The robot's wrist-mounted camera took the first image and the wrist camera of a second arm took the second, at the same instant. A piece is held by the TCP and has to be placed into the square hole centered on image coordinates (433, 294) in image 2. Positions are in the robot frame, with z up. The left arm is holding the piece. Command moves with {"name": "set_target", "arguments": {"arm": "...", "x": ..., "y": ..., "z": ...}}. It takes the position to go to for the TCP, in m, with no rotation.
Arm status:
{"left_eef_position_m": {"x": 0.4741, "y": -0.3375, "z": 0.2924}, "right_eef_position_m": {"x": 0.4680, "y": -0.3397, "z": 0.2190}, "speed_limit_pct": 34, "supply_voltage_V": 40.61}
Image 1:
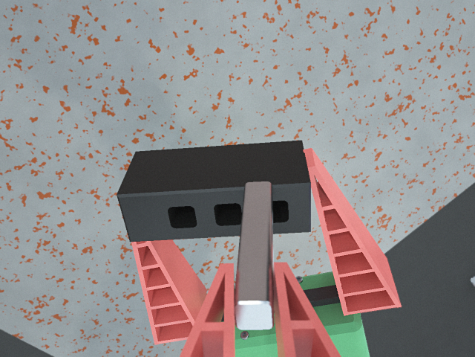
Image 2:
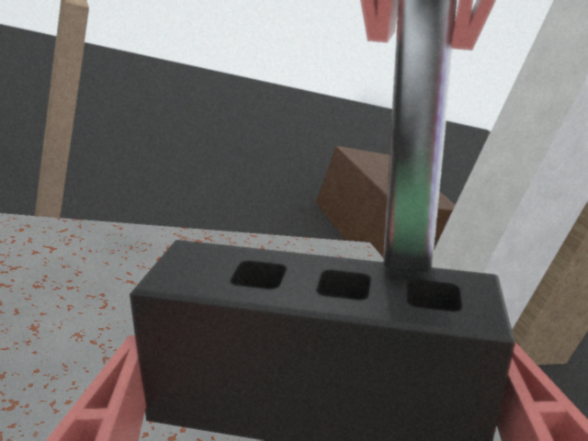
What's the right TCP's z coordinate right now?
0.2190 m
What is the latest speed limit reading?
34%
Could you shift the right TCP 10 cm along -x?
{"name": "set_target", "arguments": {"arm": "right", "x": 0.3680, "y": -0.3397, "z": 0.2190}}
